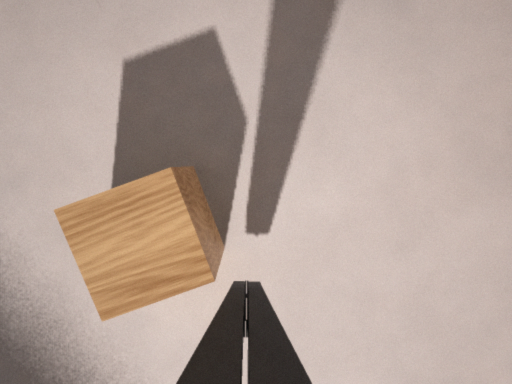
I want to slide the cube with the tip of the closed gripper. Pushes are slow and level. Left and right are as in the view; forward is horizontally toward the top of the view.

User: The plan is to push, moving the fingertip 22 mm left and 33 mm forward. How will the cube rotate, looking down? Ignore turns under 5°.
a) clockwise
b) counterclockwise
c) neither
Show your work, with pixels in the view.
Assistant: The push goes from (246, 290) to (200, 225).
In the view, it goes mostly up.
The center of mass is at (154, 232).
The push's line passes right of the center of mass.
Pushing up, right of the center of mass, turns it counterclockwise.
Answer: b
